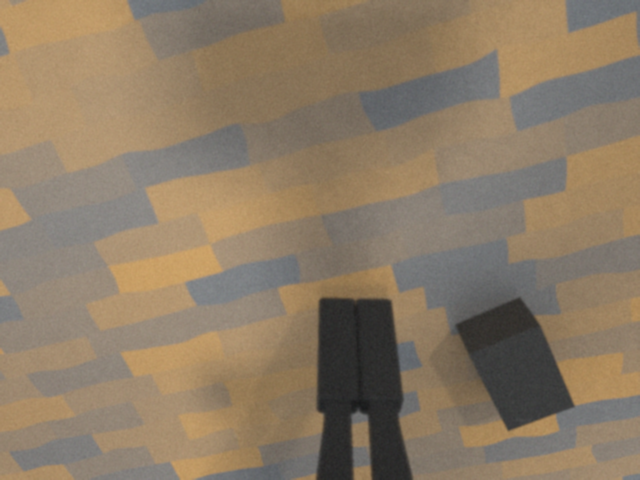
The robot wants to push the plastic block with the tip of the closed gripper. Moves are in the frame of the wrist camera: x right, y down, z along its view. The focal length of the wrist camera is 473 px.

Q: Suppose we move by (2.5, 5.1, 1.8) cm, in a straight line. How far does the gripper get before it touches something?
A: All the way
